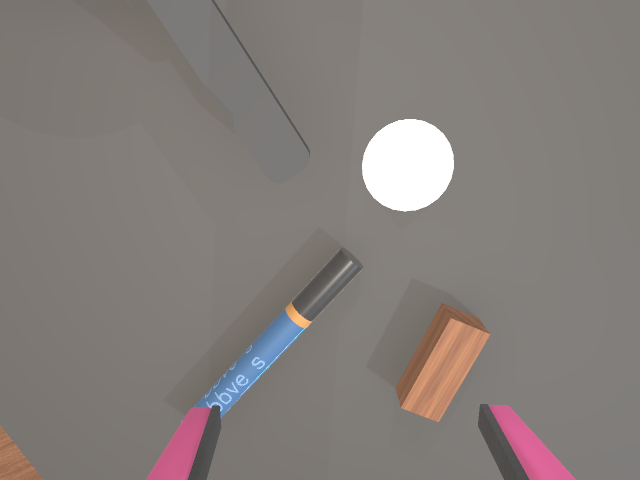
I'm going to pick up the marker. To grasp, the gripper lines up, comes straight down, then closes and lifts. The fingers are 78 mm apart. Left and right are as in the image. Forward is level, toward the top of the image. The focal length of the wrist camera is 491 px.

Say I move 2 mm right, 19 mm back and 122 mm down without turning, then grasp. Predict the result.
It's held firmly, and lifts cleanly.

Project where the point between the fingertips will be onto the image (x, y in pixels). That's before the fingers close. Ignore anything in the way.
(338, 306)

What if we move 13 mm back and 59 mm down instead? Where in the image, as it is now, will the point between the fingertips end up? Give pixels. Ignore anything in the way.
(340, 354)

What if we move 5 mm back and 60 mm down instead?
(340, 336)

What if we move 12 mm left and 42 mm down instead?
(310, 347)

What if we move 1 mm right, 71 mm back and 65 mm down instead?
(339, 456)

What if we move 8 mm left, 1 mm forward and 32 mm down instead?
(321, 357)

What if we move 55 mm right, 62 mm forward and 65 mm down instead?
(482, 175)
